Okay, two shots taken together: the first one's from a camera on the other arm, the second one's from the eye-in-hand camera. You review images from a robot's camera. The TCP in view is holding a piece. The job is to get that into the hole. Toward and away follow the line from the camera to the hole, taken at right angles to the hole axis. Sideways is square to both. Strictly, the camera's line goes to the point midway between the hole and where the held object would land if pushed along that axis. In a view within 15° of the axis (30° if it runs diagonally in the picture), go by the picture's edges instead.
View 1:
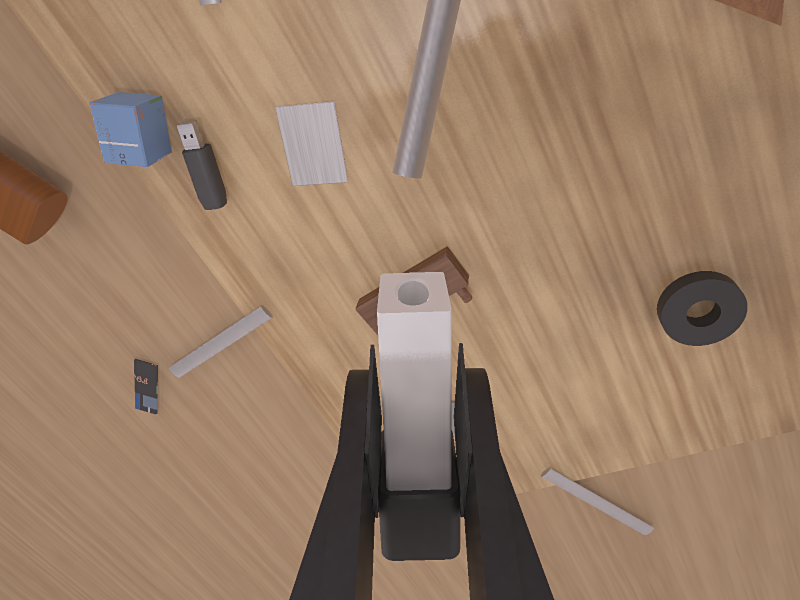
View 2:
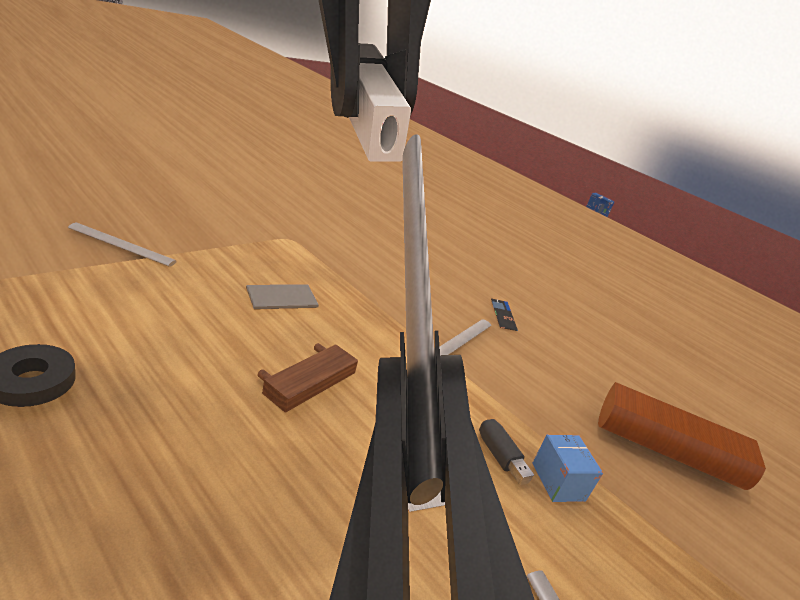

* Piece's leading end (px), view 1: (407, 174)
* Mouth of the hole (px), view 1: (413, 290)
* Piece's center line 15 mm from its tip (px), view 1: (433, 53)
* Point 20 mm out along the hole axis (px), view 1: (409, 155)
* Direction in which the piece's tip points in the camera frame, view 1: [-0.21, 0.94, 0.27]
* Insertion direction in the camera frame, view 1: [0.03, 0.92, 0.38]
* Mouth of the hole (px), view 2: (389, 134)
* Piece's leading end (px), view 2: (411, 151)
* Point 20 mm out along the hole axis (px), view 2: (409, 171)
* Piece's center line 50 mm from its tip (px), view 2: (417, 300)
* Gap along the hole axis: 18 mm
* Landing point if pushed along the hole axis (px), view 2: (392, 118)
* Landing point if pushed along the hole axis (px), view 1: (411, 302)
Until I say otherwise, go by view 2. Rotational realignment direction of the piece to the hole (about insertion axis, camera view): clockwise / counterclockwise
counterclockwise
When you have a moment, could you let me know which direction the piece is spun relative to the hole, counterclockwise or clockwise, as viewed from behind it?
Clockwise
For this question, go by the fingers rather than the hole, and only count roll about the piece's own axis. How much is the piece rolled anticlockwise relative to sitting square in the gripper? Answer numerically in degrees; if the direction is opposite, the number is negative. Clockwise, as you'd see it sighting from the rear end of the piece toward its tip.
-19.0
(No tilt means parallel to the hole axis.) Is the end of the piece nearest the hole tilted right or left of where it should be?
right
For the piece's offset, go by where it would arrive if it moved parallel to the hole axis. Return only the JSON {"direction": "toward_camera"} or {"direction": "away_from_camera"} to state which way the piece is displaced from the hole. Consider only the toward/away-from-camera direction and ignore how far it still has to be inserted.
{"direction": "toward_camera"}
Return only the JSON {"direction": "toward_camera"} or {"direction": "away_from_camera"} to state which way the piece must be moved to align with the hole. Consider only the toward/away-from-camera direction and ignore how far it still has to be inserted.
{"direction": "away_from_camera"}
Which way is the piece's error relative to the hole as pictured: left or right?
Right
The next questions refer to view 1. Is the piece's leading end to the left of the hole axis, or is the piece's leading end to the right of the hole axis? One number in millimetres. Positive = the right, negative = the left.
0
